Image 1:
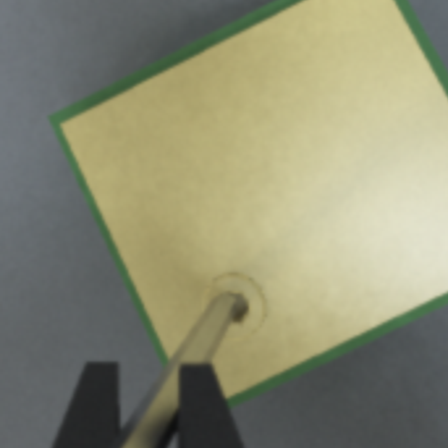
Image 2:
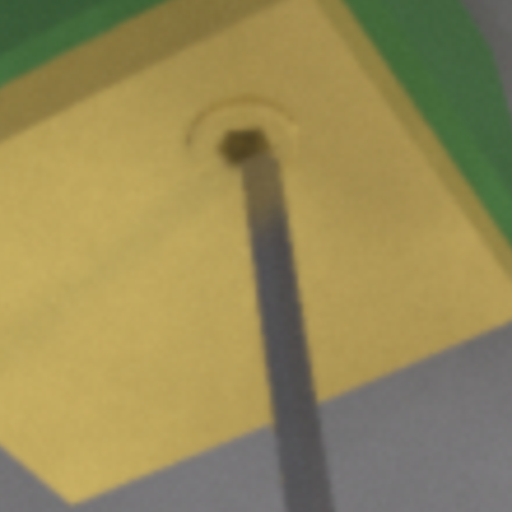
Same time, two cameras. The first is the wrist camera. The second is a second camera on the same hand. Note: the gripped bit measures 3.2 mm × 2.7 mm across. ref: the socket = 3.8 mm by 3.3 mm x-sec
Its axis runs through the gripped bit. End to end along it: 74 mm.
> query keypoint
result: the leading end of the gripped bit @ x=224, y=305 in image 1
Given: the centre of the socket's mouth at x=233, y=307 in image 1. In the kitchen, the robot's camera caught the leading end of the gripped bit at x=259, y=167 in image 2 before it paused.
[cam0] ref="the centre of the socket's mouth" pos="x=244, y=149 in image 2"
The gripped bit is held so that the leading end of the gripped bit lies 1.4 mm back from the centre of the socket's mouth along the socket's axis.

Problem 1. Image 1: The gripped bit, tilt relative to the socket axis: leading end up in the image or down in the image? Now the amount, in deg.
1° down

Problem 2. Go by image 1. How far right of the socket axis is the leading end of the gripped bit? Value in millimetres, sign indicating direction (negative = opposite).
-1

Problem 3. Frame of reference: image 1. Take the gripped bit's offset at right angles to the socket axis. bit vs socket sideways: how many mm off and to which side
1 mm, left

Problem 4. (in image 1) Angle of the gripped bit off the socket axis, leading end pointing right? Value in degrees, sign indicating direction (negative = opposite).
+1
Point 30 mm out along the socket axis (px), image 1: x=210, y=361
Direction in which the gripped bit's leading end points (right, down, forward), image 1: [0.17, 0.17, 0.97]
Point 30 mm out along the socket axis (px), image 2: x=285, y=505
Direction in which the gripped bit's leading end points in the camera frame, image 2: [-0.15, -0.68, 0.72]
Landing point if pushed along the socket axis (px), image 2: x=257, y=153
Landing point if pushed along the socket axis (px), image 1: x=225, y=303
